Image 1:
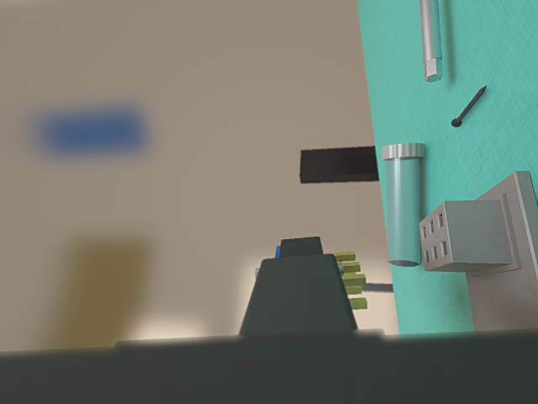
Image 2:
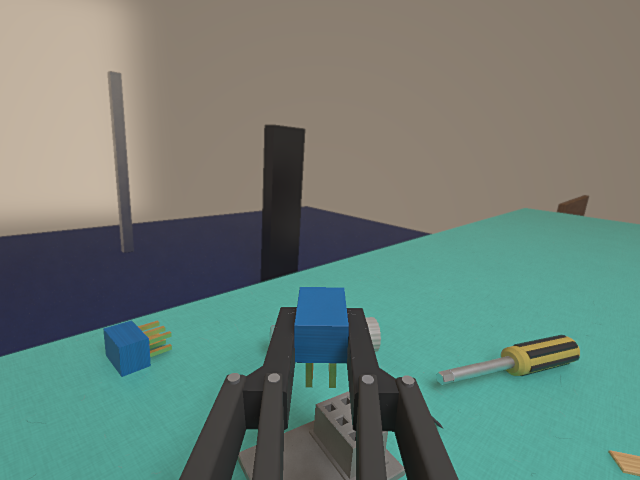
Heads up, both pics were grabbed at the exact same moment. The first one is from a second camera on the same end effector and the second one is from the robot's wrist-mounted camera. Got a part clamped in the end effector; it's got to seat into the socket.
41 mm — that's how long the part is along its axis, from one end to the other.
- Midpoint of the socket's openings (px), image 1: (432, 239)
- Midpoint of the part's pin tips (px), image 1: (360, 277)
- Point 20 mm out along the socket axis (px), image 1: (386, 239)
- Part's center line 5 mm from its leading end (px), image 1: (349, 278)
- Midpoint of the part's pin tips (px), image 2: (320, 369)
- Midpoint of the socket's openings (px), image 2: (350, 416)
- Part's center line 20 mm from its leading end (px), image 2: (321, 338)
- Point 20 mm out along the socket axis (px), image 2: (353, 386)
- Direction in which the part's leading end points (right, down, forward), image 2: [-0.01, 0.94, 0.35]
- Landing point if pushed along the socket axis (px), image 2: (317, 417)
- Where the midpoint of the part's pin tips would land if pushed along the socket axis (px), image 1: (431, 280)
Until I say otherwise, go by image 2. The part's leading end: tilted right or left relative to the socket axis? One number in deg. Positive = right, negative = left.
3
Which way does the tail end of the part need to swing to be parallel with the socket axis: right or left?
Right
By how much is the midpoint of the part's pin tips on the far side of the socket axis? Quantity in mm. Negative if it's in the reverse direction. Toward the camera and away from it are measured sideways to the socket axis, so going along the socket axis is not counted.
-4.2
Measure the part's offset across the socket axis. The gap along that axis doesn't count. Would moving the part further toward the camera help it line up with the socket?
No
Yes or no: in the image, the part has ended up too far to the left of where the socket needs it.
Yes
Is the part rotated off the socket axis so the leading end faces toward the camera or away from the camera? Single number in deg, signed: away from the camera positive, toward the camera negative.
6
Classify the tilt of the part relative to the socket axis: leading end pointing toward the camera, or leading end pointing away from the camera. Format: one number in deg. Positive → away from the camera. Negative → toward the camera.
6
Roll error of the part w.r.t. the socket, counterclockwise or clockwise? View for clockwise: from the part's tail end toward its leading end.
Clockwise
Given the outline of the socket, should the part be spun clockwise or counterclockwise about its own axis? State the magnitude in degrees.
Counterclockwise, 33°
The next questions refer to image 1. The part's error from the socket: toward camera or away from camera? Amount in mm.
Away from camera, 6.4 mm.
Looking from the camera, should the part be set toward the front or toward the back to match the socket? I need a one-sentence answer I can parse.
It should be set toward the front.
